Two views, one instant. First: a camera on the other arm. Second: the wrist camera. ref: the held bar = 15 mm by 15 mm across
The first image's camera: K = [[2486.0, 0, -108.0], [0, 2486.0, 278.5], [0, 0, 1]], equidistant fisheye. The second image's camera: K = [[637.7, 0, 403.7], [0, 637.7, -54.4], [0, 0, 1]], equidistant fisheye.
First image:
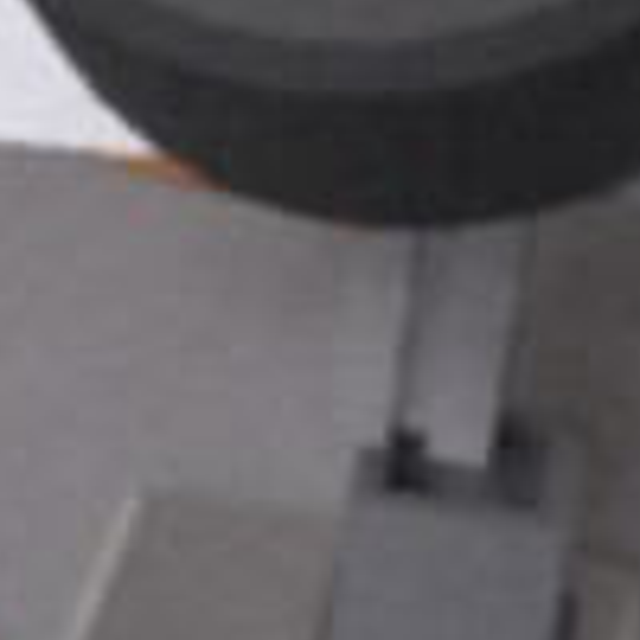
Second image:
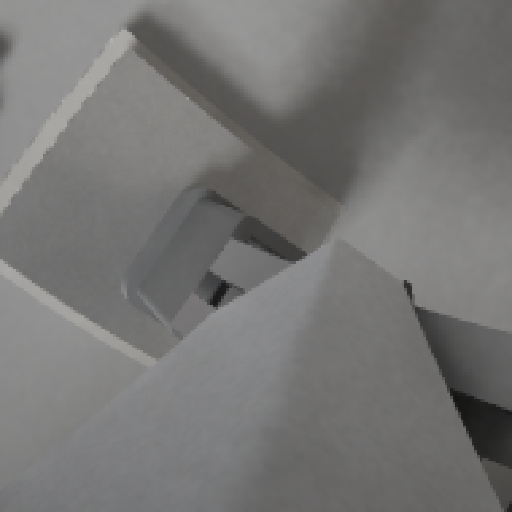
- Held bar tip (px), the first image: (418, 414)
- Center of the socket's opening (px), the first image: (472, 457)
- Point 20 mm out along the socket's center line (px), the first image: (498, 272)
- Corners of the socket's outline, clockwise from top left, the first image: (403, 406), (556, 429), (544, 511), (383, 486)
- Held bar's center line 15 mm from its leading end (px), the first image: (441, 272)
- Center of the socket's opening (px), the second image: (264, 307)
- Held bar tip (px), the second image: (241, 308)
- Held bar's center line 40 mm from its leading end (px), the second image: (432, 410)
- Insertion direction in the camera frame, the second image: [-0.59, 0.23, 0.77]
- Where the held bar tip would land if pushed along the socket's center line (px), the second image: (228, 300)
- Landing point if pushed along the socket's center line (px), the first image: (413, 458)

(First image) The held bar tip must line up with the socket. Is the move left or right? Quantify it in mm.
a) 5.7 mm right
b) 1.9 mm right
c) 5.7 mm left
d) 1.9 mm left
a

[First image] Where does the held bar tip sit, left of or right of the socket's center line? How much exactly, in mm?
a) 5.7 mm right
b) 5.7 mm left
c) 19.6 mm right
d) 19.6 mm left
b

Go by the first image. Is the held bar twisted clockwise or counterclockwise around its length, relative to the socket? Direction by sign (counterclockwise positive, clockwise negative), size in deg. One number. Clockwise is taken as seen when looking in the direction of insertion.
-2.7

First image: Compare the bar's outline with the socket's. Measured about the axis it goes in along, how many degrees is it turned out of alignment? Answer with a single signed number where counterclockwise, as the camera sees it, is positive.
-2.7 degrees

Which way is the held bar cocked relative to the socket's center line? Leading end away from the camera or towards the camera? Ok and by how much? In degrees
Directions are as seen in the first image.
Towards, 1.2 degrees

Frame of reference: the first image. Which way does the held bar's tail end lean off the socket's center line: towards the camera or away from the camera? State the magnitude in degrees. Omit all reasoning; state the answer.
Away, 1.2 degrees

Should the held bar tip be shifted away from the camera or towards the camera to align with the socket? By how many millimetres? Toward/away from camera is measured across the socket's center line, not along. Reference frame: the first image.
Away, 1.7 mm
